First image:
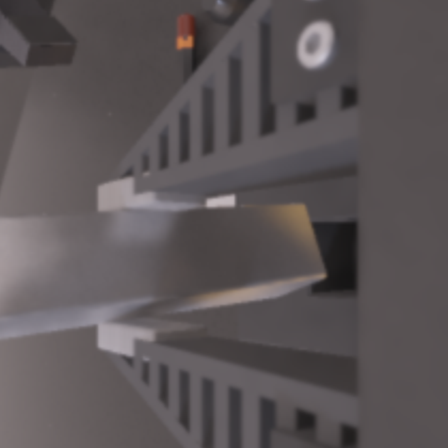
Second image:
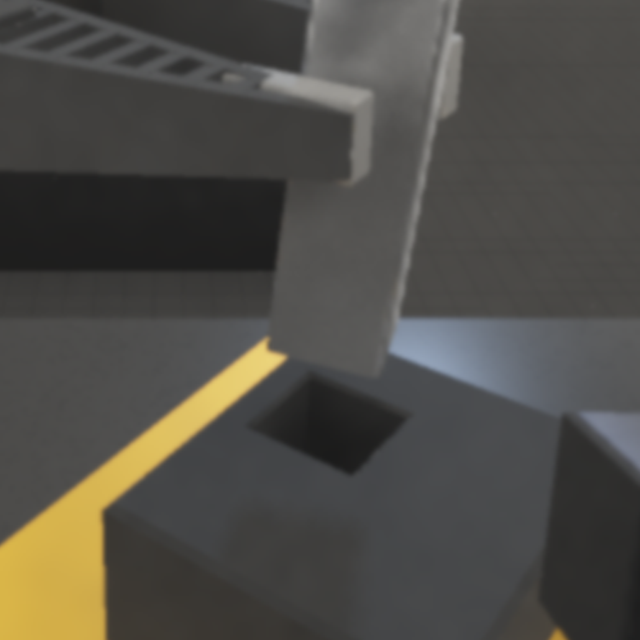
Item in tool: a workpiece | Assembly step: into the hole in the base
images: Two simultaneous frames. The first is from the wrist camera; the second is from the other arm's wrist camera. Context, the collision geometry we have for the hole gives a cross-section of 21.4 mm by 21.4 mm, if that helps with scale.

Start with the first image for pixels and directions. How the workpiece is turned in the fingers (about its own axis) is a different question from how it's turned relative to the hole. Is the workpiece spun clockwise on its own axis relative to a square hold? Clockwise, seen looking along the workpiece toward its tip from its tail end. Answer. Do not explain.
No
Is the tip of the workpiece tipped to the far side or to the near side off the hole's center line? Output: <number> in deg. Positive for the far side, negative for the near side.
-2
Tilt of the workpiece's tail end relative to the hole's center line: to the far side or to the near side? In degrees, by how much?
2° to the far side
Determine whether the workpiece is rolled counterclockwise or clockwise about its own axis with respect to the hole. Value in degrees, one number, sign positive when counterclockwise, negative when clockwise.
18
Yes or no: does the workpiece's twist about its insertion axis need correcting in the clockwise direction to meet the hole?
Yes
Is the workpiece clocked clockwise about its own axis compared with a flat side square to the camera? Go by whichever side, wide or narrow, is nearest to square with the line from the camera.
No
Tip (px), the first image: (288, 251)
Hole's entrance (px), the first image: (338, 257)
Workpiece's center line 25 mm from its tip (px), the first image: (210, 259)
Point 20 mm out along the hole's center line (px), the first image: (286, 259)
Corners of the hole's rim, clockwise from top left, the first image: (307, 221), (370, 215), (372, 297), (309, 293)
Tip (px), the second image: (332, 337)
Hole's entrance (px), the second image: (330, 420)
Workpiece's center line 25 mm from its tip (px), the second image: (353, 210)
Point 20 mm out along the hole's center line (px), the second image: (338, 330)
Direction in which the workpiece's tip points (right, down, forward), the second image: [-0.06, 0.89, 0.44]
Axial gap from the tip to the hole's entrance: 19.5 mm
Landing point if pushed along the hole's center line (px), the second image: (324, 425)
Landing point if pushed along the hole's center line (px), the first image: (338, 250)
